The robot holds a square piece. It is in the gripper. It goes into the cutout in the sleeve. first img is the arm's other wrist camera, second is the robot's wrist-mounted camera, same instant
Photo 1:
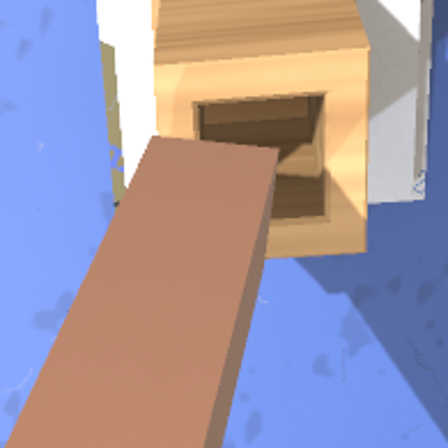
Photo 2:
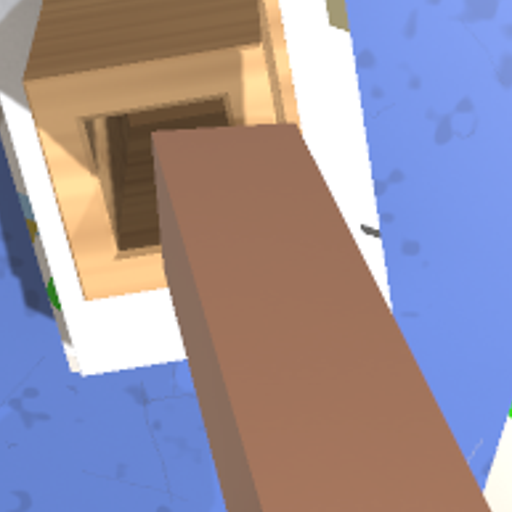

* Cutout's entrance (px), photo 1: [262, 163]
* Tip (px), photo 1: [208, 203]
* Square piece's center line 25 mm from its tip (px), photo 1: [181, 284]
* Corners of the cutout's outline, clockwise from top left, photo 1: [197, 106], [325, 96], [325, 217], [203, 226]
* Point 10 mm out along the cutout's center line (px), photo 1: [265, 190]
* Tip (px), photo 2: [228, 196]
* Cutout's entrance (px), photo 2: [169, 179]
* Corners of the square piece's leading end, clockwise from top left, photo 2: [151, 131], [295, 122], [300, 257], [163, 269]
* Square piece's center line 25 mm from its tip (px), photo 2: [261, 286]
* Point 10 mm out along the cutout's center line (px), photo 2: [167, 212]
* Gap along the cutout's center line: 10.7 mm
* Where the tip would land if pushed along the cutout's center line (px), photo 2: [227, 161]
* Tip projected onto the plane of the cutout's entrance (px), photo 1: [209, 174]
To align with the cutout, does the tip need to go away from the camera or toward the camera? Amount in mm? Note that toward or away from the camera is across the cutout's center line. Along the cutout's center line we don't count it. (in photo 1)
0.9 mm toward
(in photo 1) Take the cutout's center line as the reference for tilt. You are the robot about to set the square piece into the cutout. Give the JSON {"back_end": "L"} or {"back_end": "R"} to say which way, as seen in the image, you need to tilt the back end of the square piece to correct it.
{"back_end": "R"}
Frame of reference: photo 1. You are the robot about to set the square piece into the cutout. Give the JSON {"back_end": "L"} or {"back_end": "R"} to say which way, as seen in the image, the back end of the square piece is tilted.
{"back_end": "L"}
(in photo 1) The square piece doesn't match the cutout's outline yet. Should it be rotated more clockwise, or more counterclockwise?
It should be rotated more counterclockwise.
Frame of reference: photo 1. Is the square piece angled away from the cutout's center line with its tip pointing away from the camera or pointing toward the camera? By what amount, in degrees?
0 degrees
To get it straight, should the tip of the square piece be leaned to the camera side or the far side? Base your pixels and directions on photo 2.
Lean it 2° to the camera side.
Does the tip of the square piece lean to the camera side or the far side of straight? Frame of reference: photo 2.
It leans to the far side, by 2°.
